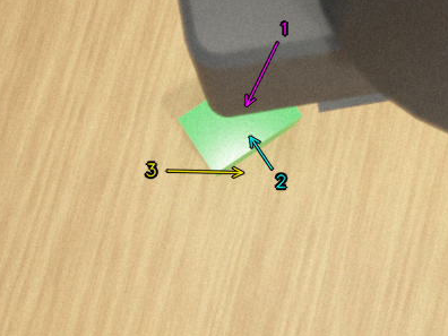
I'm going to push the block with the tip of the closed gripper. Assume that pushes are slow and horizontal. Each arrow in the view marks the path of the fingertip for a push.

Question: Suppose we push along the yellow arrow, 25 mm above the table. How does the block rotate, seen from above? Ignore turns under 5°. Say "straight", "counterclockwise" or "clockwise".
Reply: counterclockwise
